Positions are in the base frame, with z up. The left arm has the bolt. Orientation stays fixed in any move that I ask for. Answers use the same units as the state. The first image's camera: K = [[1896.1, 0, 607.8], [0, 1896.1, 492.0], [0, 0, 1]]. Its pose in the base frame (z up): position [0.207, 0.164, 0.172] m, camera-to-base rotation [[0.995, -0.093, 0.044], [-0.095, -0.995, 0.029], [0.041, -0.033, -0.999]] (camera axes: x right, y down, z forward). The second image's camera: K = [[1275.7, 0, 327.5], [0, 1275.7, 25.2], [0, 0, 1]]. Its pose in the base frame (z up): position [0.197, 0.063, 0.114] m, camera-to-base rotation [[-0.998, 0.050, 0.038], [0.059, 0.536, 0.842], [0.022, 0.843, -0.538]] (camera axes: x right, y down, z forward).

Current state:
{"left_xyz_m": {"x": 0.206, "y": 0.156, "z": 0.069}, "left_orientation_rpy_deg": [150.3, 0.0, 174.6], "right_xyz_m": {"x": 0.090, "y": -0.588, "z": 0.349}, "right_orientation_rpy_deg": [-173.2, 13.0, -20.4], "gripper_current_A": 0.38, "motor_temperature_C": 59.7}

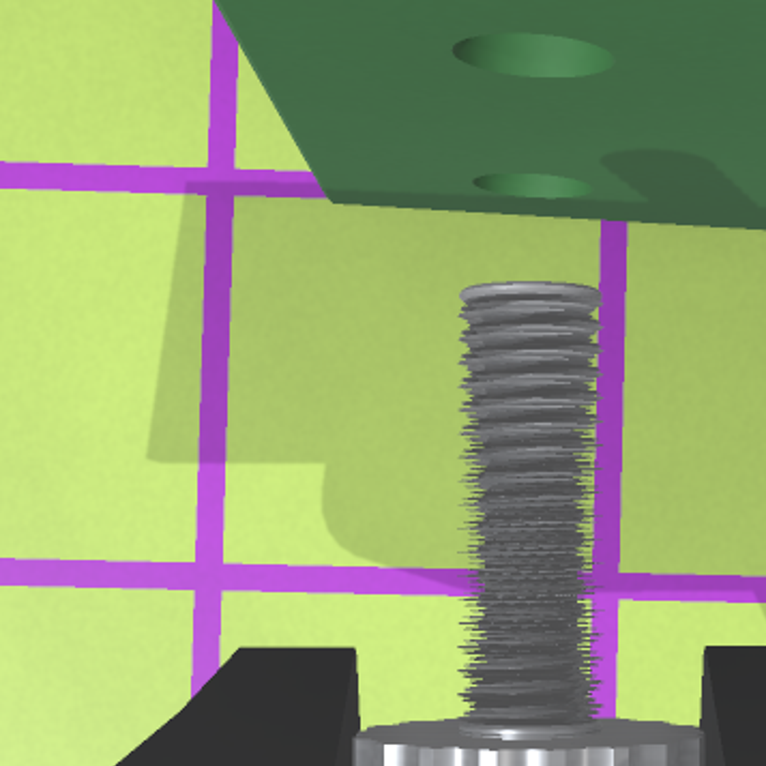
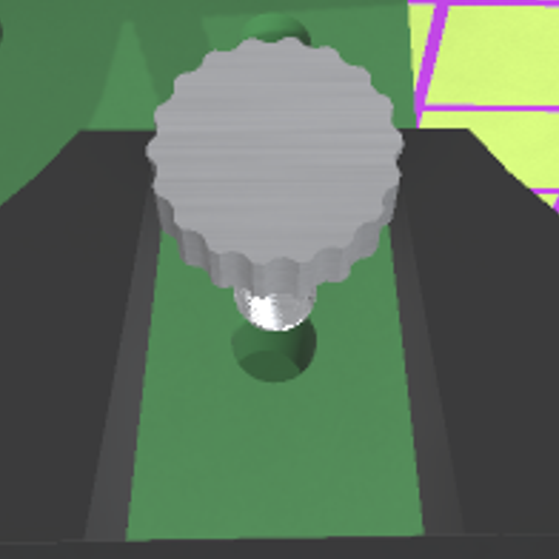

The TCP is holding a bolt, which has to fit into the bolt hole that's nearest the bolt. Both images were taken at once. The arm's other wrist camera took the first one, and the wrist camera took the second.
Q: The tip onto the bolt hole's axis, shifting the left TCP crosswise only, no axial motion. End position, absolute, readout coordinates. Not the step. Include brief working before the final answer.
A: Now at {"x": 0.206, "y": 0.156, "z": 0.069}
Move by {"x": -0.001, "y": 0.000, "z": 0.000}
x: 0.206 - 0.001 = 0.205
y: 0.156 + 0.000 = 0.156
z: 0.069 + 0.000 = 0.069
Answer: {"x": 0.205, "y": 0.156, "z": 0.069}
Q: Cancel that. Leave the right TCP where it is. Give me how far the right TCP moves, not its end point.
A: {"x": 0.000, "y": 0.000, "z": 0.000}
